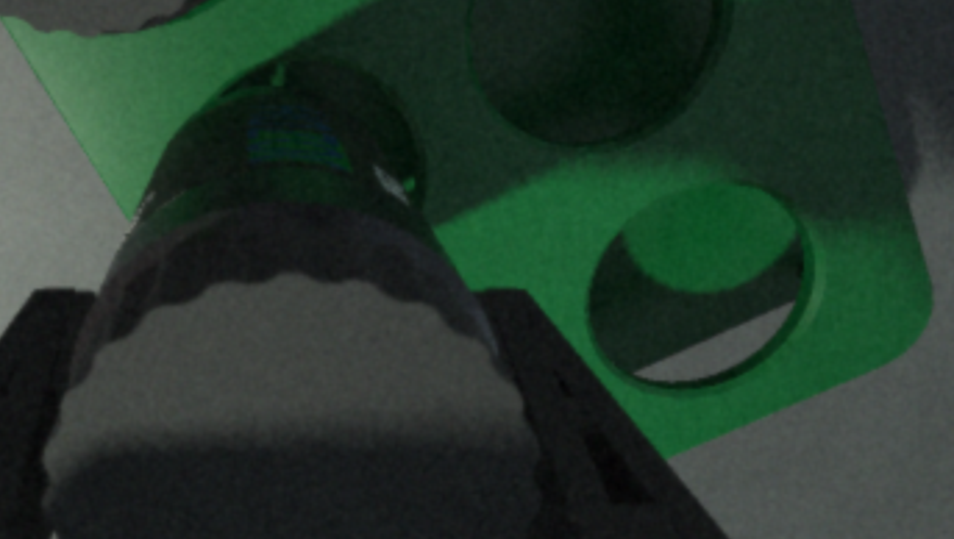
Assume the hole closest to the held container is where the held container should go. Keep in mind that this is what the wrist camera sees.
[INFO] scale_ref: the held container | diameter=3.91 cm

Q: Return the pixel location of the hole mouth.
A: (302, 181)

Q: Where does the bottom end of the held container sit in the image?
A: (271, 204)

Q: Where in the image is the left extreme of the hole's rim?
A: (186, 198)

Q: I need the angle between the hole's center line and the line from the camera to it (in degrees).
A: 15

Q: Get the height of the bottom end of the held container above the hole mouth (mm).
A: 7.7

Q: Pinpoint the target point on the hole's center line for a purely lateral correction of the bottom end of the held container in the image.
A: (305, 193)

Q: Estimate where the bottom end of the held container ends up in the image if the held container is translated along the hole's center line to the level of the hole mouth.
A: (270, 191)

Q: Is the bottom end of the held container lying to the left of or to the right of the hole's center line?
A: left

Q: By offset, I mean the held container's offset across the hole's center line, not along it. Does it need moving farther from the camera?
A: No.

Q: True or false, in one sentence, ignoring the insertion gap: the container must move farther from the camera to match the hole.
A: False, it must not move farther from the camera.

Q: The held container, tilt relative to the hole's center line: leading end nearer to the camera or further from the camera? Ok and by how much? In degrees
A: 0°

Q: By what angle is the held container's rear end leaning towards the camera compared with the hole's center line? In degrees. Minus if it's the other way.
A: 0
